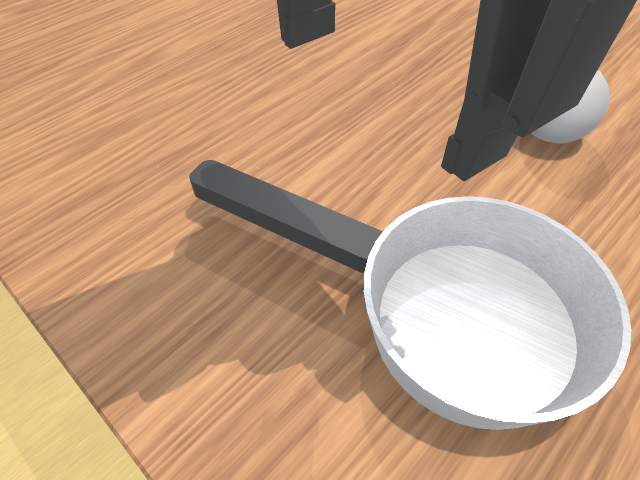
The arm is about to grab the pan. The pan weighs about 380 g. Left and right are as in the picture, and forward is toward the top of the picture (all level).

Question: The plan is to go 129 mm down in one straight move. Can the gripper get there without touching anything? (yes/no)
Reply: no
